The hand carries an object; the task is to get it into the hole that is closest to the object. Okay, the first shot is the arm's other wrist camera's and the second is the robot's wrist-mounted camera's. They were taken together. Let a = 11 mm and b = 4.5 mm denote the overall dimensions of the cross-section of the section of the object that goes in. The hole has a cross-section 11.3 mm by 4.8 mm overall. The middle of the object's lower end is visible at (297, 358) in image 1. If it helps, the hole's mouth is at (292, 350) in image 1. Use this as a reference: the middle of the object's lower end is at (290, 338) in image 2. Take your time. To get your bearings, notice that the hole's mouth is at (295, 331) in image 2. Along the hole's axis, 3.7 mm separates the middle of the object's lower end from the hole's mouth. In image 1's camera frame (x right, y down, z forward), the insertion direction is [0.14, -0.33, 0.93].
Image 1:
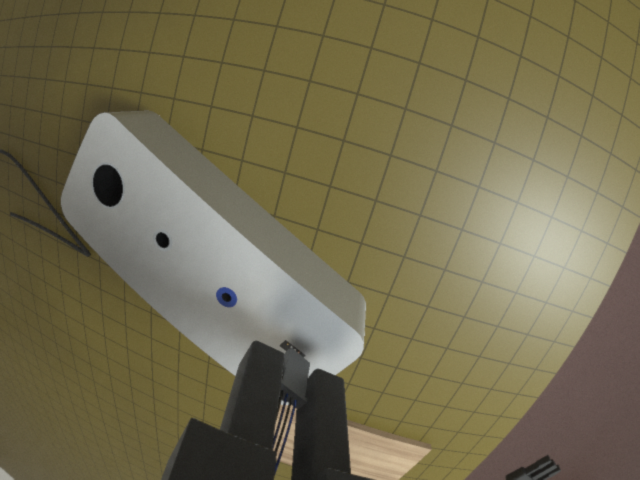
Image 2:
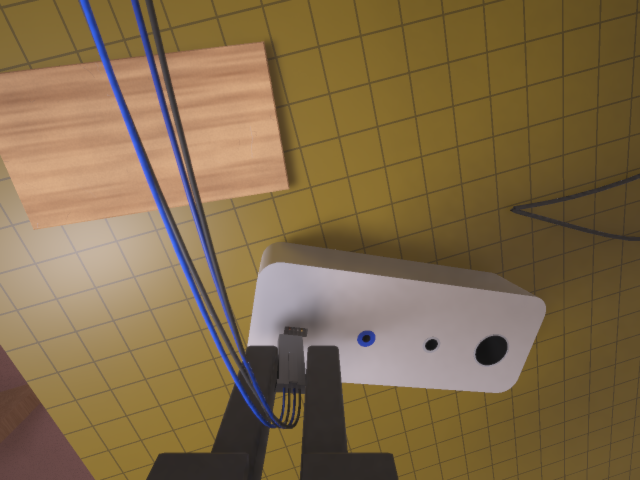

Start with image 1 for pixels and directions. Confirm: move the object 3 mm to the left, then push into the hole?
No. Tilt the object's tail end 3 deg to the left and 10 deg away from the viewer, pivoting on its tip. Then make that move, and slide it straight in.
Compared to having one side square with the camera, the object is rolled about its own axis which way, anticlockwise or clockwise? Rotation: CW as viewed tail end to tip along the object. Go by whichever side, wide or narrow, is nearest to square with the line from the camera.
clockwise
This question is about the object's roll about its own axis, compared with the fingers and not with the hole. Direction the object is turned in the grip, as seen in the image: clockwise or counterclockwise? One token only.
clockwise
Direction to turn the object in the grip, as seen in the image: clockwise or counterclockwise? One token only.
counterclockwise
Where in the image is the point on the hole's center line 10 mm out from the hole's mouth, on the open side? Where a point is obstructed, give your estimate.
(287, 365)
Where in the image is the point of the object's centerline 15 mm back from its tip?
(293, 378)
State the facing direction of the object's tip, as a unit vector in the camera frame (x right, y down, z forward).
[0.05, -0.19, 0.98]
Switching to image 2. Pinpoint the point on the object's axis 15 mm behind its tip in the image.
(291, 364)
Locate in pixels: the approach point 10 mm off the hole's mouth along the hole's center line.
(296, 344)
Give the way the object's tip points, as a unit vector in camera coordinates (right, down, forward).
[-0.12, -0.43, 0.89]
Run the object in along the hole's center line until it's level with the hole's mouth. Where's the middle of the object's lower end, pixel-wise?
(289, 333)
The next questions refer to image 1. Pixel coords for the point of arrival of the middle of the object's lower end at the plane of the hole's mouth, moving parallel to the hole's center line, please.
(299, 352)
